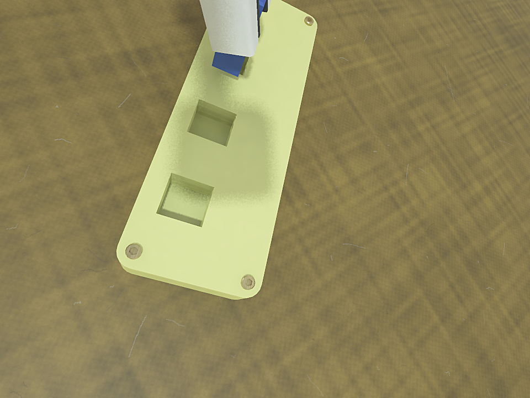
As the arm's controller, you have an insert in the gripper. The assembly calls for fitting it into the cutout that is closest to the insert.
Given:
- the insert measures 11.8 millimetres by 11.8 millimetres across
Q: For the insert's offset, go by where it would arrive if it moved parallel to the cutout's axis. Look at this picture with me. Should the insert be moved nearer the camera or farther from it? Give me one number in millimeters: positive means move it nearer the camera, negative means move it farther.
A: -8 mm

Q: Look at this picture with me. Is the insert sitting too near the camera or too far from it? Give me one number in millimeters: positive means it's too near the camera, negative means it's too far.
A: +8 mm

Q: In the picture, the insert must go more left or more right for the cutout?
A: More right

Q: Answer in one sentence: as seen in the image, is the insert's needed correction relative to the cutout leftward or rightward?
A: Its needed correction is rightward.

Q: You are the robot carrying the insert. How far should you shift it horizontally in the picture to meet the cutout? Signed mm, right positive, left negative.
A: +2 mm
